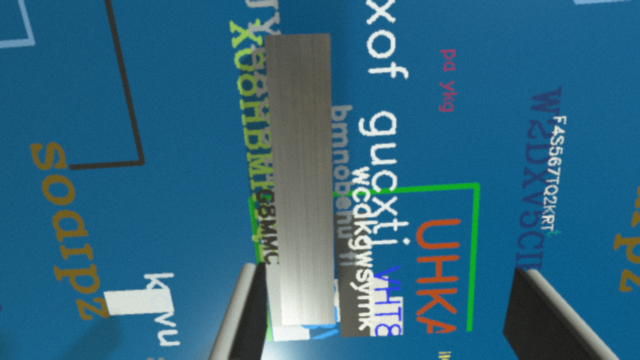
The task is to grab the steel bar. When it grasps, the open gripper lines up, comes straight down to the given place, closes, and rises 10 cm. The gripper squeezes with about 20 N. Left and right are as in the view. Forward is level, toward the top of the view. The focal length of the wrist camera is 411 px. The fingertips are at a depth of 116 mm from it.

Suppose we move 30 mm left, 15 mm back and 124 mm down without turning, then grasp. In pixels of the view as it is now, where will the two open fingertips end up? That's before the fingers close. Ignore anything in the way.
(244, 192) and (361, 194)

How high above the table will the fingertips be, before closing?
20 mm

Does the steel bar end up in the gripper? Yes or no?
Yes

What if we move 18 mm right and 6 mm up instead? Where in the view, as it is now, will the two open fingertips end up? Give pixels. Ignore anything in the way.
(331, 308) and (585, 314)

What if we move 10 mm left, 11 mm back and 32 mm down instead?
(254, 270) and (439, 274)

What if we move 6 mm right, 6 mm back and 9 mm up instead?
(285, 335) and (541, 341)

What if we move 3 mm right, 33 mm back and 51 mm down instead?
(292, 291) and (451, 295)

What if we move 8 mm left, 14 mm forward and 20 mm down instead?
(248, 220) and (463, 225)

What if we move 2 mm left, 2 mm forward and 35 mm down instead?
(275, 232) and (463, 237)
